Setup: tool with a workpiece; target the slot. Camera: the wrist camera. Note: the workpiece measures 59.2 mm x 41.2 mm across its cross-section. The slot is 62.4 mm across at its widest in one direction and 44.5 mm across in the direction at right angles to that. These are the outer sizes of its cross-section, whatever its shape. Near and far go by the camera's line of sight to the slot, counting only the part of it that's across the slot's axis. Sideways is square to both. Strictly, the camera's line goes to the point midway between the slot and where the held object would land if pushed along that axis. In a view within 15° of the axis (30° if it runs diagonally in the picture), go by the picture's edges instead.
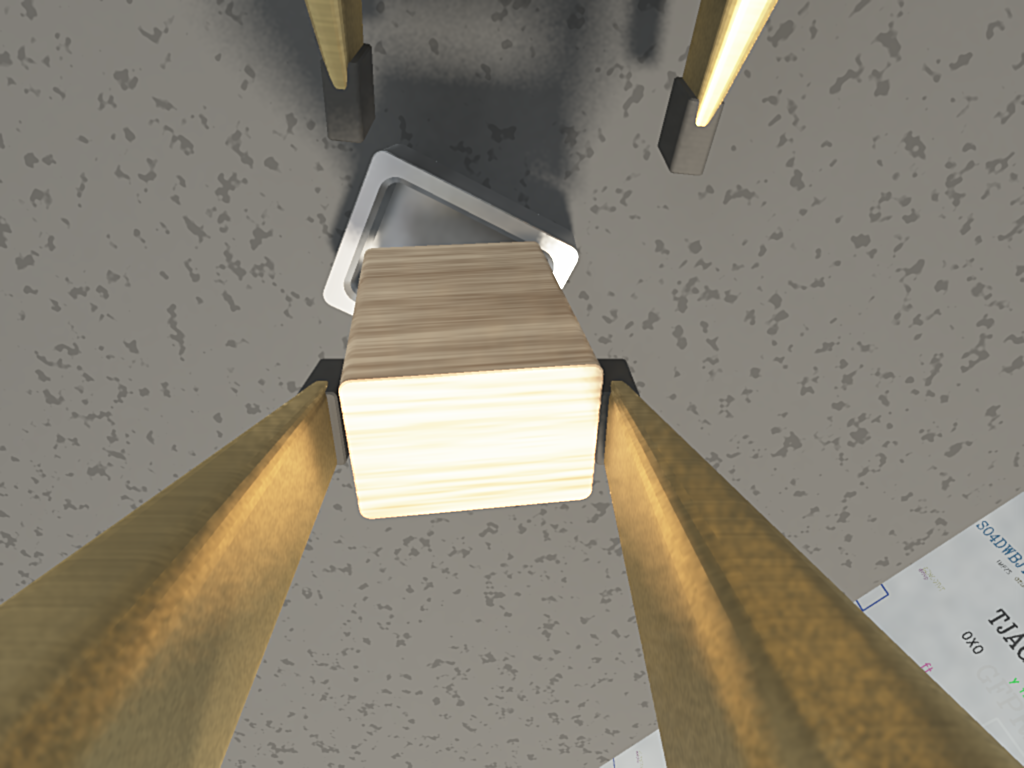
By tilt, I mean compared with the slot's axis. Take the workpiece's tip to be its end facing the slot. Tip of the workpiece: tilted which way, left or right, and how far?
12° to the left
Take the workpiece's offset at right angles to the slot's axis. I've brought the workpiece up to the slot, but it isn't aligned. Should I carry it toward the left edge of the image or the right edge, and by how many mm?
The left edge, 6 mm
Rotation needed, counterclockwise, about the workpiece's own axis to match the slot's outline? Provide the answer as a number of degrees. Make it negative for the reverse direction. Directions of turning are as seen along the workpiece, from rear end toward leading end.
-26
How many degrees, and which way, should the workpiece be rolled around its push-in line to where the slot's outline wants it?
26° clockwise.
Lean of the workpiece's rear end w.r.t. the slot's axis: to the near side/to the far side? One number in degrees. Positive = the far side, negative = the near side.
2
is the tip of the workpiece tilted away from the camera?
no
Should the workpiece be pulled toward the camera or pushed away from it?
pulled
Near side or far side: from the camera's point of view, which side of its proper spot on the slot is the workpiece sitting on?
Far side
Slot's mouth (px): [447, 276]
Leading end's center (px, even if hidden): [456, 300]
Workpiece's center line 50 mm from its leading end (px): [466, 374]
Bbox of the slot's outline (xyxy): [345, 178, 553, 363]
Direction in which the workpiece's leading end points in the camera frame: [-0.14, -0.53, 0.83]
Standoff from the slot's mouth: 8 mm
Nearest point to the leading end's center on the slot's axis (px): [444, 283]
